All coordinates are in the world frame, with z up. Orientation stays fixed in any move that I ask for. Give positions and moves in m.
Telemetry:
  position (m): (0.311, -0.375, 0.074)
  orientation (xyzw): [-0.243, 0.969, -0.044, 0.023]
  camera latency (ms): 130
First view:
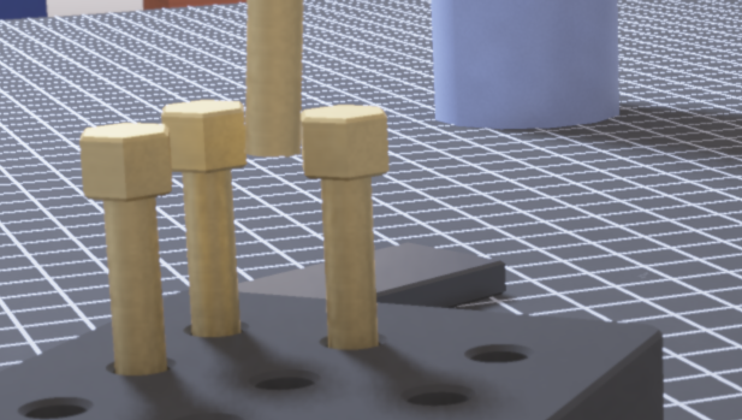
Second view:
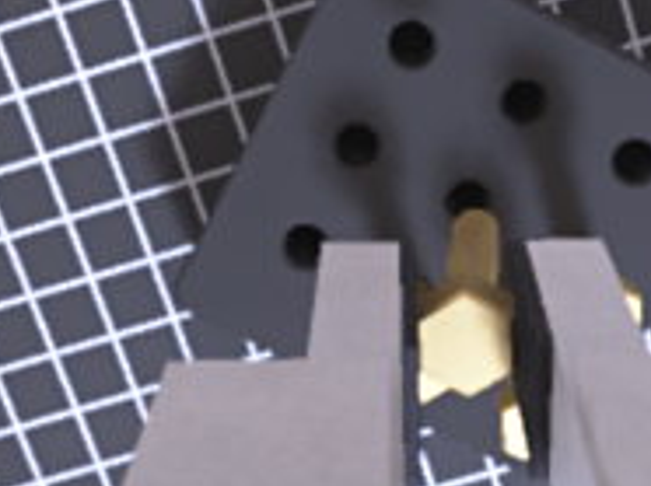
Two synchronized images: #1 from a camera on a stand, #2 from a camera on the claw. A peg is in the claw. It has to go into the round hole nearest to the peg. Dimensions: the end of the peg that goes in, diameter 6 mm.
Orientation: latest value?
[-0.243, 0.969, -0.044, 0.023]
